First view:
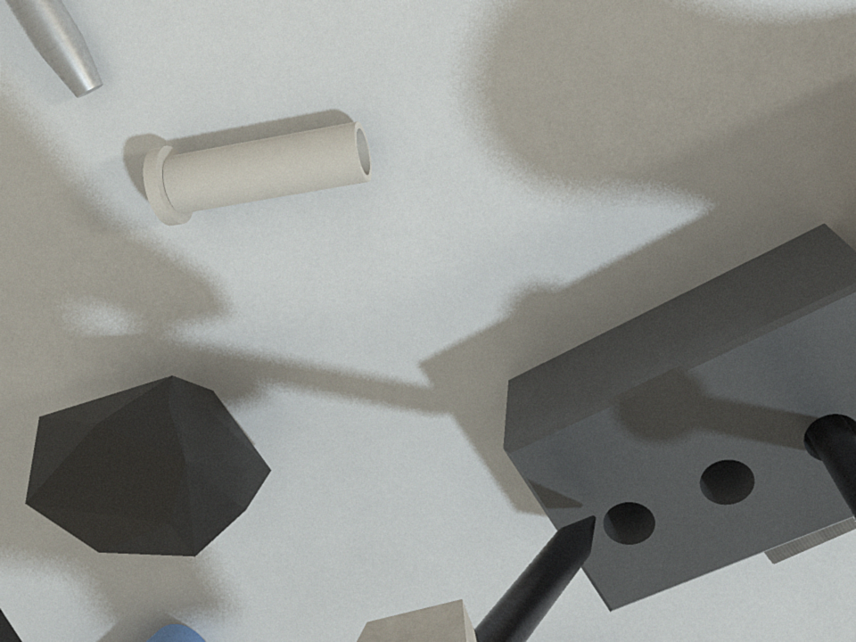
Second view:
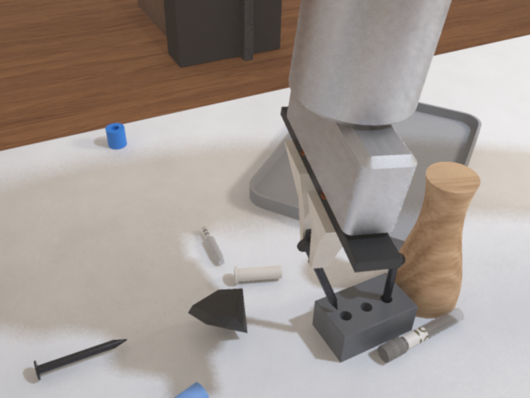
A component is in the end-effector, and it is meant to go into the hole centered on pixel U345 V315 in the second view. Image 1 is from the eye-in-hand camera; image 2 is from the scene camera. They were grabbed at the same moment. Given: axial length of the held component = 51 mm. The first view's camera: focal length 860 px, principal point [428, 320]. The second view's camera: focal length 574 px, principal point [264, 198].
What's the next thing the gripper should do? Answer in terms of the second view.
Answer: Swing the component's tail end 24° right, pivoting on its tip. Shift the component 6 mm right and 1 mm toward the camera. Then guide it straight in.

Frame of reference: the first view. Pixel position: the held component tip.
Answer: [593, 517]

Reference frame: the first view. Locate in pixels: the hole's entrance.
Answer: [629, 523]

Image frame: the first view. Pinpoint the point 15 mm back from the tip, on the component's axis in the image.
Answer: [550, 572]

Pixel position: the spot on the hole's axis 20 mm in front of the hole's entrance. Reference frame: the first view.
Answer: [645, 623]

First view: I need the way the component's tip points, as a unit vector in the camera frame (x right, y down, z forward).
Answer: [0.51, -0.26, 0.82]

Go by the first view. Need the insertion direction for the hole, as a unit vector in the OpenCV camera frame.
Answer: [0.12, -0.38, 0.92]

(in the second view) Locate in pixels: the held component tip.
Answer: [337, 309]

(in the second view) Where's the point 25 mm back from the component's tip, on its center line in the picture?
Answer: [322, 278]

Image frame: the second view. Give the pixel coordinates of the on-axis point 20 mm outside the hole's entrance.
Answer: [349, 292]

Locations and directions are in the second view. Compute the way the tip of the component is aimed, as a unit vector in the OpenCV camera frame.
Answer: [0.38, 0.78, 0.49]

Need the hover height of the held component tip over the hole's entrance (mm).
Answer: 2 mm

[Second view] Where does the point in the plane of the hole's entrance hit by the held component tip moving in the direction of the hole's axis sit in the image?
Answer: [336, 312]

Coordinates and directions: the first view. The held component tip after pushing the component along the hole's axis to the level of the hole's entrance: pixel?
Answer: [592, 507]

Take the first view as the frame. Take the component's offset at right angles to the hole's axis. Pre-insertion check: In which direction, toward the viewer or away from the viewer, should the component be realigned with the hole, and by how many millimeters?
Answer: Away from the viewer, 3 mm
